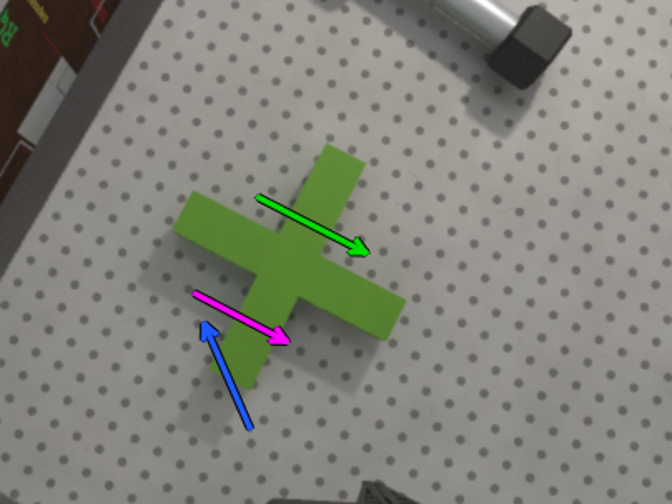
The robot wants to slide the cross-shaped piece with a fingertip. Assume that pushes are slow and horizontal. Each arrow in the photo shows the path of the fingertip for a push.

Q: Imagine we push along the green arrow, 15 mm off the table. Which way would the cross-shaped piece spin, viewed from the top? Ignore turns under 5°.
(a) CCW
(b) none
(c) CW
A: c
